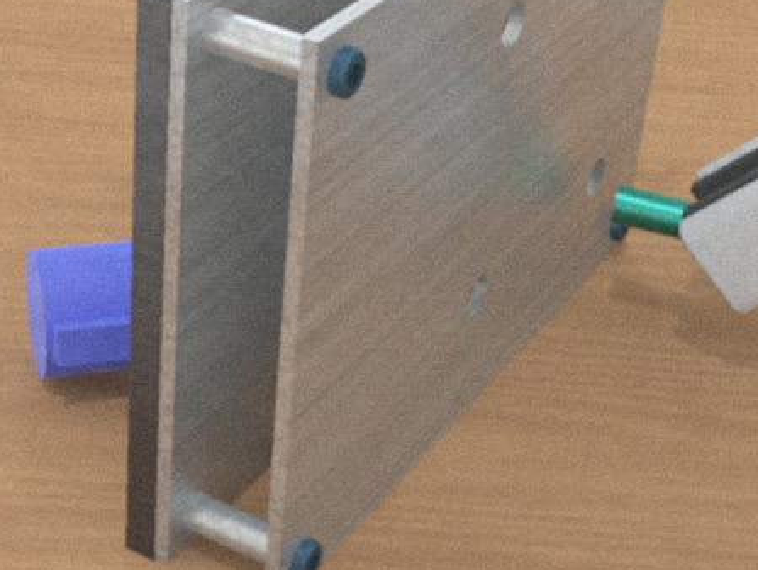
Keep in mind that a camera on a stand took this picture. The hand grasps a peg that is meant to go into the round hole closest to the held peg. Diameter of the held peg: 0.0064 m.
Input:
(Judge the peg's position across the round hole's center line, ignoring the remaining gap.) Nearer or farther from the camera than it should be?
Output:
nearer
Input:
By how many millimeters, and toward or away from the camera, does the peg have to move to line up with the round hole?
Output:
1.6 mm away from the camera.
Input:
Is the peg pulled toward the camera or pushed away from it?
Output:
pulled
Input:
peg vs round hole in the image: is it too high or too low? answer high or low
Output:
low
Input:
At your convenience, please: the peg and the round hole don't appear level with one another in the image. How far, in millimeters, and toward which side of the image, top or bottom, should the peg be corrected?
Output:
Toward the top, 3.0 mm
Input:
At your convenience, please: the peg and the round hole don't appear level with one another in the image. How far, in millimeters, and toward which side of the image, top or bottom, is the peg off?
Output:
Toward the bottom, 3.0 mm
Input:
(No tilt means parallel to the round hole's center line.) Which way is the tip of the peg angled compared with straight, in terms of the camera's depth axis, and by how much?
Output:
Toward the camera, 11°
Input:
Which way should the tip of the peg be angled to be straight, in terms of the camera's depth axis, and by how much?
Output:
Away from the camera, 11°
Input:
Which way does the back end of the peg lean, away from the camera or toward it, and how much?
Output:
Away from the camera, 11 degrees.
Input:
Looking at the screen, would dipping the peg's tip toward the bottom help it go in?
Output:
No
